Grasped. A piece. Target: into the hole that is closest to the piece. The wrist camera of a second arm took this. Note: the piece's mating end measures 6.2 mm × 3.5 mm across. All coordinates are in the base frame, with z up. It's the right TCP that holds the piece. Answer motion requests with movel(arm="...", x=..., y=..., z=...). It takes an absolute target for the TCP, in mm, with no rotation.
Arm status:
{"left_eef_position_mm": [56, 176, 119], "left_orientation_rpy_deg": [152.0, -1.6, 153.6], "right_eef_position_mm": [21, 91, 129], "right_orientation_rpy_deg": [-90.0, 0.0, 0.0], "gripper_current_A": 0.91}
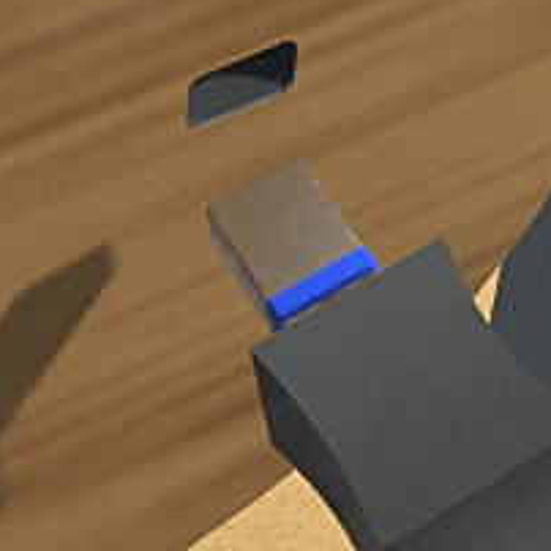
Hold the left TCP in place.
movel(arm="left", x=56, y=176, z=119)
